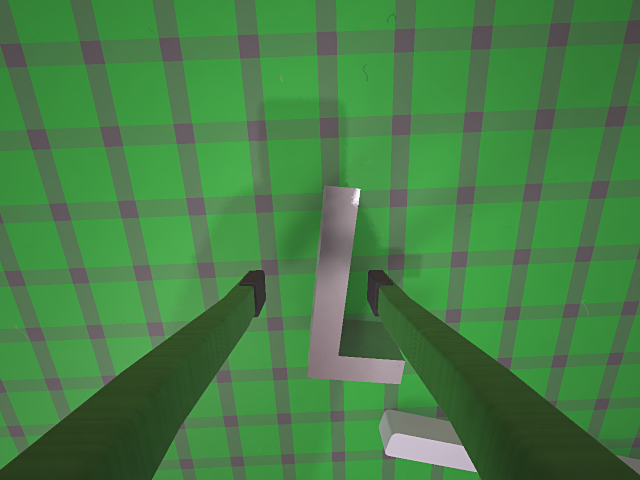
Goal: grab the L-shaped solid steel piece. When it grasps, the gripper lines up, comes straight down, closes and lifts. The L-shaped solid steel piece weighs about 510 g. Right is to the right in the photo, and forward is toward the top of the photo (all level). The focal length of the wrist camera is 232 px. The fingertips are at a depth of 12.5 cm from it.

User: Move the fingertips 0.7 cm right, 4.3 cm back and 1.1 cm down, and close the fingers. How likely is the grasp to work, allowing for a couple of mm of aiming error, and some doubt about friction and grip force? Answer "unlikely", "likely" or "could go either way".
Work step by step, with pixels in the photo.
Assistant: Open fingertips: (284, 342) and (371, 341)
Their height above the table: 0.8 cm
Way in: a finger hits the L-shaped solid steel piece at (399, 361).
Answer: unlikely

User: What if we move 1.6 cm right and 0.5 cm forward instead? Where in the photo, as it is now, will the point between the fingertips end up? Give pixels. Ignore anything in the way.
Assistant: (346, 276)

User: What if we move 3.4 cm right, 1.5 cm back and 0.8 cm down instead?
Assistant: (373, 303)

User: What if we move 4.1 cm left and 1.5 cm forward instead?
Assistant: (238, 259)

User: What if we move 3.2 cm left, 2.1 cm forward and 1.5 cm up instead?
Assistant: (245, 255)

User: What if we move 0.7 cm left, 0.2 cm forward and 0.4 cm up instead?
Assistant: (303, 284)
